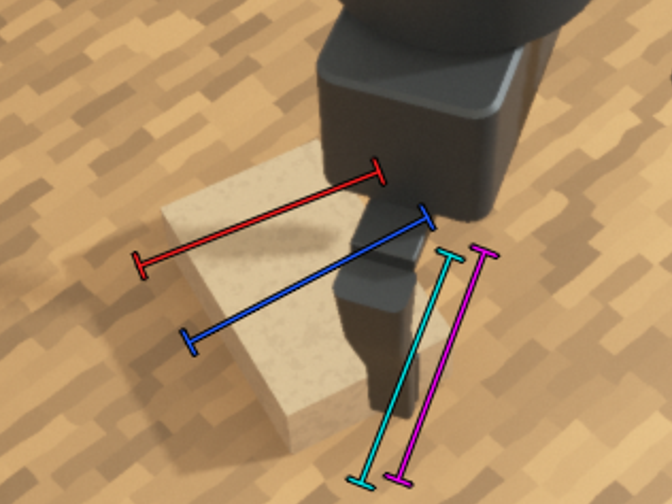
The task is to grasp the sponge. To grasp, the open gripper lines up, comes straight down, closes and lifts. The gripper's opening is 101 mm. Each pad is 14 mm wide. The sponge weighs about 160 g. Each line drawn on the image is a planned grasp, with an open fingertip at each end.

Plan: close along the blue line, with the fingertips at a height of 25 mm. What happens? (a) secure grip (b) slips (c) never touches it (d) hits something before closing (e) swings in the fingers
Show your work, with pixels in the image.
Open fingertips: (188, 342) and (427, 217)
Way in: clear.
The fingers overlap it by 4 mm from their tips.
Width at the pads: 66 mm
Once gripped, the pads press on it head-on.
Weight: about 160 g
Center of mass: (305, 291), 3 mm horizontally from the middle of where it's gripped
The pads can hold that.
Answer: a
